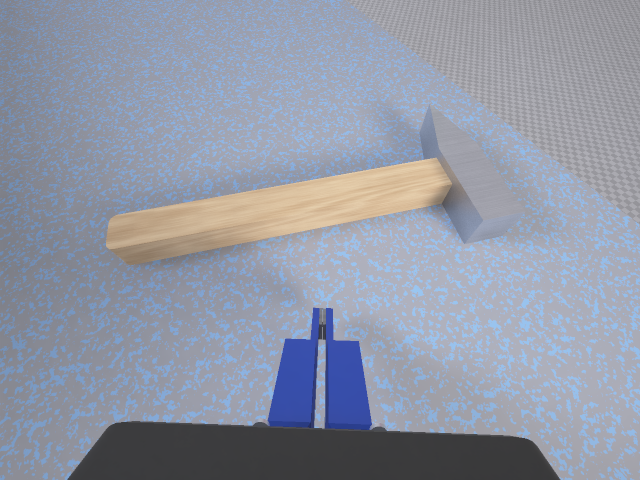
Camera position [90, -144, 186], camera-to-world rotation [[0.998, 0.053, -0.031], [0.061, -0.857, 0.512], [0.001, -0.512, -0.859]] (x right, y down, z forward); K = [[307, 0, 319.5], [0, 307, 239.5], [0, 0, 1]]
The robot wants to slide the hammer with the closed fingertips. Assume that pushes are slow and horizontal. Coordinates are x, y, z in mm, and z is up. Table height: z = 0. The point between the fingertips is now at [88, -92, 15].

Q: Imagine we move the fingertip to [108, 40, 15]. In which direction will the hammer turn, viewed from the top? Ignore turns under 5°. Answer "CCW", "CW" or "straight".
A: CW

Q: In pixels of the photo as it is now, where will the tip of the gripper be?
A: [357, 151]

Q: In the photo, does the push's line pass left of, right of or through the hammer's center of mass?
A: Left of it
